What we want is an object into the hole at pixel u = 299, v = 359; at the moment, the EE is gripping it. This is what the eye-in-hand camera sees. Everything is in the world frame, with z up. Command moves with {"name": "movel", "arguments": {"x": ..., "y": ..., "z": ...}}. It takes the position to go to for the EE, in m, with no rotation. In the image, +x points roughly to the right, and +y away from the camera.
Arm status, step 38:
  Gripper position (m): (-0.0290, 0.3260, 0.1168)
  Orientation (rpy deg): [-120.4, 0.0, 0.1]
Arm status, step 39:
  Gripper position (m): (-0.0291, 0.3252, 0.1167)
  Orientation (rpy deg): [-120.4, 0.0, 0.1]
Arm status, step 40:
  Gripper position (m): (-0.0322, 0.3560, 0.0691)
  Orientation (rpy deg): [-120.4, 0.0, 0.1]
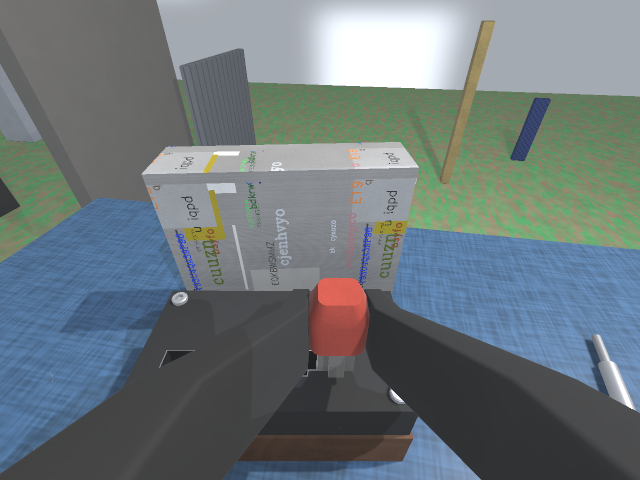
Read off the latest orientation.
[-120.4, 0.0, 0.1]

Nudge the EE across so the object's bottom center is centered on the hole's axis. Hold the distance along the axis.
{"name": "movel", "arguments": {"x": -0.0447, "y": 0.3611, "z": 0.0691}}

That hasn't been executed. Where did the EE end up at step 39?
(-0.0291, 0.3252, 0.1167)

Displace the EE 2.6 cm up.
{"name": "movel", "arguments": {"x": -0.0322, "y": 0.3560, "z": 0.0951}}
